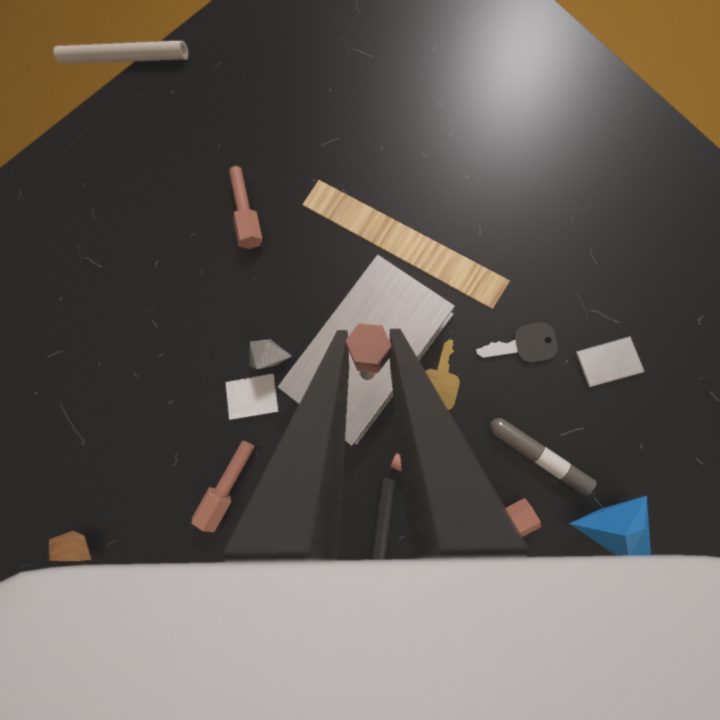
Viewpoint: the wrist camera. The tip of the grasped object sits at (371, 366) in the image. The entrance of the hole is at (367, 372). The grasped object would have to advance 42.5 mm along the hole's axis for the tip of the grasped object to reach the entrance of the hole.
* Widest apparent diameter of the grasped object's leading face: 17 px
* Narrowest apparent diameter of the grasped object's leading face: 17 px
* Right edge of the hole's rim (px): (374, 372)
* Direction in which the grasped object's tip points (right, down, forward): [0.05, 0.16, 0.99]
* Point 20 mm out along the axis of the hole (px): (361, 367)
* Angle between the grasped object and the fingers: 31.6 degrees
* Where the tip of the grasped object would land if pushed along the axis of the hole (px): (381, 377)
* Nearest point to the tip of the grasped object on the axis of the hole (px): (354, 361)
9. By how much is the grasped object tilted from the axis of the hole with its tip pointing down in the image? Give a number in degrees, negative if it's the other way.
0.0
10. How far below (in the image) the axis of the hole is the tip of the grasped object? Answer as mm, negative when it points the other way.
3
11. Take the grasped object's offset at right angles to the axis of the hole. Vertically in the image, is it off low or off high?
Low
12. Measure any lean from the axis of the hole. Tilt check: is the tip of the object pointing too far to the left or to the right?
left
